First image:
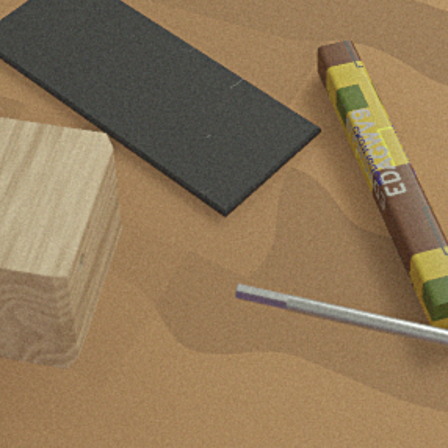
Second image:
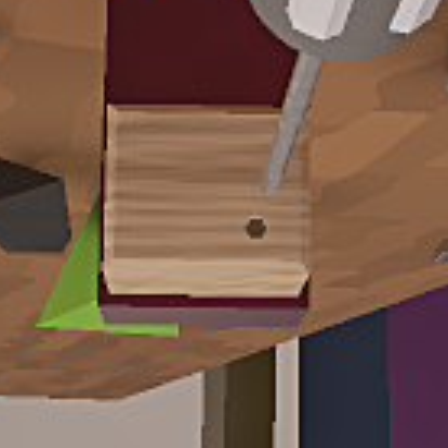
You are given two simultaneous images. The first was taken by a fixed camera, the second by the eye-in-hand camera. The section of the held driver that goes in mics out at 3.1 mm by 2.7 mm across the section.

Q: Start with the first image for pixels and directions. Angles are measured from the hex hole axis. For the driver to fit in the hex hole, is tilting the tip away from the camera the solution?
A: Yes

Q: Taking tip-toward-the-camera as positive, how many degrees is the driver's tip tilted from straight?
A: 2 degrees

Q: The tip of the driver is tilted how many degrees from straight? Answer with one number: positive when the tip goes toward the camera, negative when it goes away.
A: +2°

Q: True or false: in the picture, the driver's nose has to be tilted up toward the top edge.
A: False
